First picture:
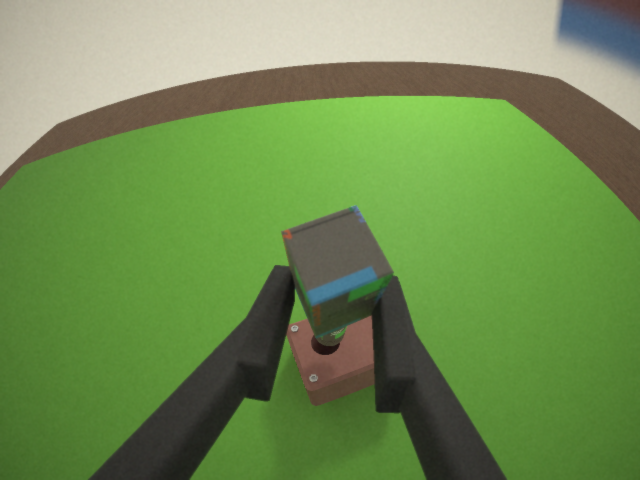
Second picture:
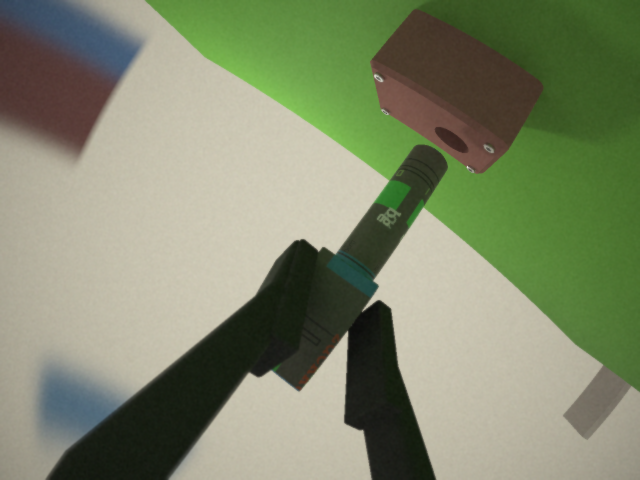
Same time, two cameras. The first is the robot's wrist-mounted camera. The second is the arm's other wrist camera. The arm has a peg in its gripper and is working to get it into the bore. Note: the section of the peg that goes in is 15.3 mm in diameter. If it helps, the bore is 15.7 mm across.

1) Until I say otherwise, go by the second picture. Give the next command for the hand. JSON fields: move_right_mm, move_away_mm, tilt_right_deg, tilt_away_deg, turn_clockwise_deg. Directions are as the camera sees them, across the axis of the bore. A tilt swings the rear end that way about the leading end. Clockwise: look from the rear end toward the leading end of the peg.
{"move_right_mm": 2.6, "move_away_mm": 0.5, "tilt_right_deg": -1, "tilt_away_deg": 17, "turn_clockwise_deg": 0}
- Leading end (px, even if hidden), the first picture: [329, 331]
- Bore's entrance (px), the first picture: [325, 342]
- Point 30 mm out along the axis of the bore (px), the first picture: [321, 312]
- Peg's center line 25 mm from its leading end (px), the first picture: [330, 319]
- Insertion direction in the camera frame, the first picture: [0.06, 0.73, 0.69]
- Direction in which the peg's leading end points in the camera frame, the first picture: [0.00, 0.49, 0.87]
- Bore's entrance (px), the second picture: [451, 140]
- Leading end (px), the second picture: [430, 157]
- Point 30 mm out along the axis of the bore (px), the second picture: [407, 202]
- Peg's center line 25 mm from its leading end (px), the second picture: [396, 207]
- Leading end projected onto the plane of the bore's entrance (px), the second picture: [446, 135]
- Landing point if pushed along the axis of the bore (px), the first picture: [330, 341]
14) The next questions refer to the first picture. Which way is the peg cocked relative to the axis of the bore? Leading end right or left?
Left
